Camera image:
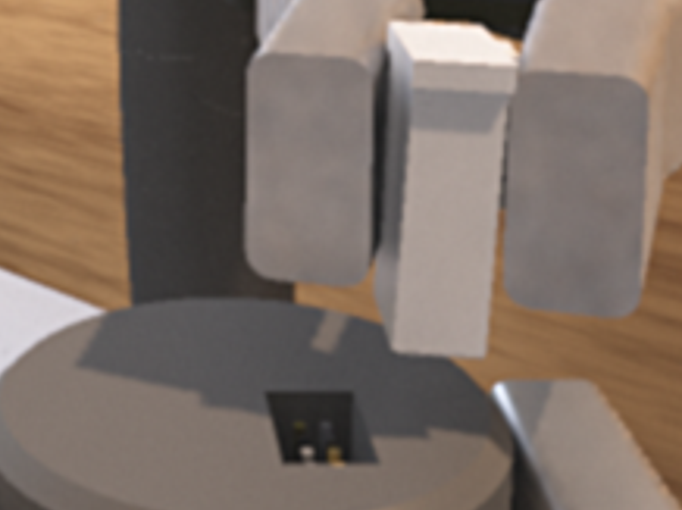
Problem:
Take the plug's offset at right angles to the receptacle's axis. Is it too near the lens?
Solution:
No
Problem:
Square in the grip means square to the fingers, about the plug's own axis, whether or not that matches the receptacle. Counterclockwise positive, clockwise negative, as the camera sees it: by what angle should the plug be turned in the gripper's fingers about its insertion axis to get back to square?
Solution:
-16.1°
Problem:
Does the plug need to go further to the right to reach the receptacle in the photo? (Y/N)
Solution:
N
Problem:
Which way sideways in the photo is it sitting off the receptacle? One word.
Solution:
right
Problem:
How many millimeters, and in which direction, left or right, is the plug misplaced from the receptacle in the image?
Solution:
7.5 mm, right
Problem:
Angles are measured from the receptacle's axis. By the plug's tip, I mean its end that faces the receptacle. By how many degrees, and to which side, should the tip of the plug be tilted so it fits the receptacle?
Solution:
2.5° to the right
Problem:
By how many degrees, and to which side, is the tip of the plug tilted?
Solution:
2.5° to the left
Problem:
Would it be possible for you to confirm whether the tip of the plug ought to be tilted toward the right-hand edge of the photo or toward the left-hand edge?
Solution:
It ought to be tilted toward the right-hand edge.
